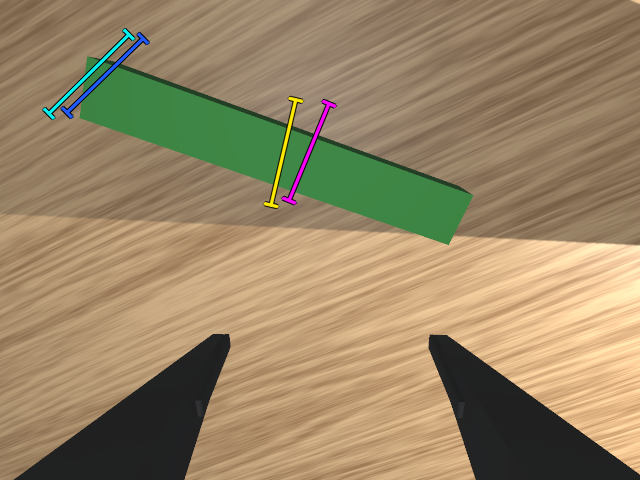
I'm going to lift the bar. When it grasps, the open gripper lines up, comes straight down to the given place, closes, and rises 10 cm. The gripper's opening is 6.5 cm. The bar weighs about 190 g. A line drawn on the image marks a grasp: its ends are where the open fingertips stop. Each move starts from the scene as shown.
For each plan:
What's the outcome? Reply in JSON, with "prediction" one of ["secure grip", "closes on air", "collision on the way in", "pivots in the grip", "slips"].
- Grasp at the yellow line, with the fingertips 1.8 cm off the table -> {"prediction": "secure grip"}
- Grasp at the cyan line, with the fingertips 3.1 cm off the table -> {"prediction": "closes on air"}
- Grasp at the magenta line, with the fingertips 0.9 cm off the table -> {"prediction": "secure grip"}
